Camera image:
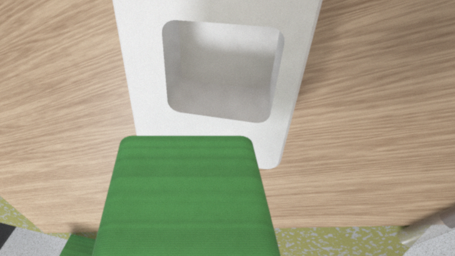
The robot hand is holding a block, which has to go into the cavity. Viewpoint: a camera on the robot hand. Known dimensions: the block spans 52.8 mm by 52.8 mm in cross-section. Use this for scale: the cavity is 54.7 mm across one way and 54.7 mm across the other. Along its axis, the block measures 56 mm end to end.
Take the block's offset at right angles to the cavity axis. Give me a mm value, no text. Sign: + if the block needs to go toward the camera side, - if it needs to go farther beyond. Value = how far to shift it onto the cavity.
28
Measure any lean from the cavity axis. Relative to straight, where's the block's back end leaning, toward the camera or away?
It's leaning toward the camera.
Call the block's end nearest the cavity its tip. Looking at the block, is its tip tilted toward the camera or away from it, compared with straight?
away
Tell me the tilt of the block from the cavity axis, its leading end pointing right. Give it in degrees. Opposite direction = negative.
-13
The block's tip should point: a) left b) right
b
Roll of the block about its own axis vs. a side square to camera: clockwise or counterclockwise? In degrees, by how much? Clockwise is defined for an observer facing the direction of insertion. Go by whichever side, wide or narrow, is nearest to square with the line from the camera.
0°
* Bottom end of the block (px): (186, 178)
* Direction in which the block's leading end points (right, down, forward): [0.00, -0.59, 0.81]
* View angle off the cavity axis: 35°
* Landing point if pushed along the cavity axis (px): (203, 116)
